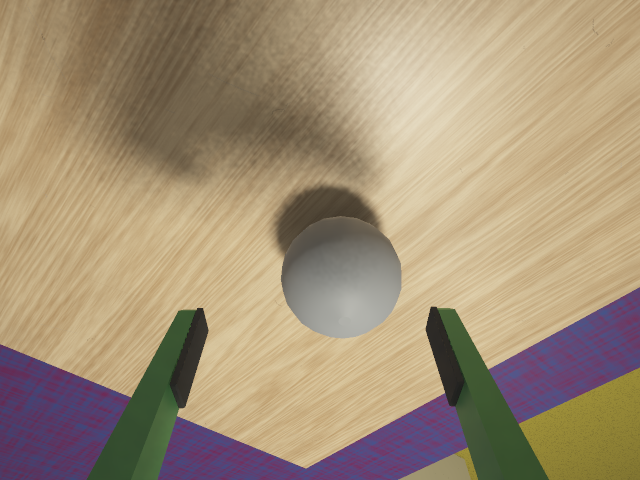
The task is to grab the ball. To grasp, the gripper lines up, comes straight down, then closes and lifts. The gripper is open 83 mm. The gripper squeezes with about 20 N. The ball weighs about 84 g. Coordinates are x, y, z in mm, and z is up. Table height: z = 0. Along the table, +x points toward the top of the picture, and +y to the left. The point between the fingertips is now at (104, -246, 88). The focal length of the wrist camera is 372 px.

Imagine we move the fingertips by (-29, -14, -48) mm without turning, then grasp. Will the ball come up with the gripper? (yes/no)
yes

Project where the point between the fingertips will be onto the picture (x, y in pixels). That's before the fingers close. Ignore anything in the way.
(343, 288)

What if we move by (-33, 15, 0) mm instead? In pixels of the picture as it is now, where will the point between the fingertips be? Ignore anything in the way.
(282, 372)

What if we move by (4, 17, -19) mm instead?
(275, 276)

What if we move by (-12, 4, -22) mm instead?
(308, 300)

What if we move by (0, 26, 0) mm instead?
(247, 318)

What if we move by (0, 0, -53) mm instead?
(316, 237)

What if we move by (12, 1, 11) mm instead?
(315, 317)

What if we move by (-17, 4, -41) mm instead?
(308, 280)

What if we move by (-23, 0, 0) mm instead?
(317, 357)
